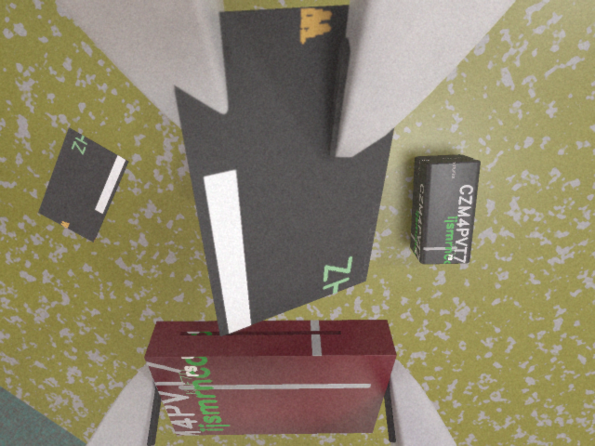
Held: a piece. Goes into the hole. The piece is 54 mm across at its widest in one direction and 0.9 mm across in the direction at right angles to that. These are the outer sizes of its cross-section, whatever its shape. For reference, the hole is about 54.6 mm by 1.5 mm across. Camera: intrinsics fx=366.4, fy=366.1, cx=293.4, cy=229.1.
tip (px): (298, 306)
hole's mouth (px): (260, 333)
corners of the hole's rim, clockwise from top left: (183, 331), (338, 330), (338, 334), (182, 335)
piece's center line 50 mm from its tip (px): (301, 174)
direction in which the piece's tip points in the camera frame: [-0.01, 0.79, 0.61]
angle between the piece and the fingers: 19°
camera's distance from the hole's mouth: 13.0 cm
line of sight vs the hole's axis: 37°
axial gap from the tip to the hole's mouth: 9.1 mm
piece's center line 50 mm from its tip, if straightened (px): (301, 174)
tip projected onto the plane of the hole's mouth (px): (298, 323)
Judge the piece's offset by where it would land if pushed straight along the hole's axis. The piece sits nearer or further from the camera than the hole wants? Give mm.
Further, 3.5 mm.
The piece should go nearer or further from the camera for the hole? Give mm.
Nearer, 3.5 mm.
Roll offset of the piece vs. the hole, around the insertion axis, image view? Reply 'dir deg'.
ccw 25
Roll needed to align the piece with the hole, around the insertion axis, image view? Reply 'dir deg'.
cw 25
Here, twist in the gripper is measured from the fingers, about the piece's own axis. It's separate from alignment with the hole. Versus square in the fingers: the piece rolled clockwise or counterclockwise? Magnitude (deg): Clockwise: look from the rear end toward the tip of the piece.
counterclockwise, 25°
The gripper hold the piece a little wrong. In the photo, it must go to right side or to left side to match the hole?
Left side
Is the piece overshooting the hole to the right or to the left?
right
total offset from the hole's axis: 13.4 mm
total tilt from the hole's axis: 0°
